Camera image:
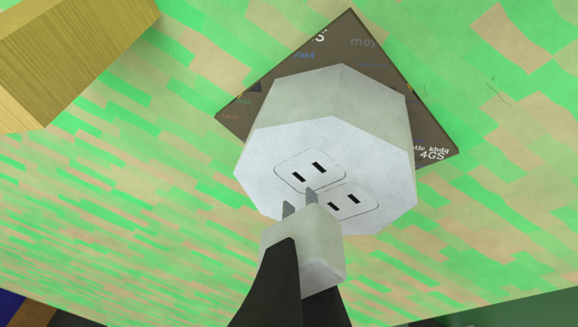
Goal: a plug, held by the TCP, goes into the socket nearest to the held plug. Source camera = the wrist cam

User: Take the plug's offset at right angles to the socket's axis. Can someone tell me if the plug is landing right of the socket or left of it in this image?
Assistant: It's landing left of it.
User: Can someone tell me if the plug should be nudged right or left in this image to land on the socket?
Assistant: It should be nudged right.
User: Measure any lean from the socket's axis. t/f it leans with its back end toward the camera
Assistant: true
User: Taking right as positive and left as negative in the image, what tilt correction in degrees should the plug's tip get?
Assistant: 9°
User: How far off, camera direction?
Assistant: 3 mm too close to the camera.
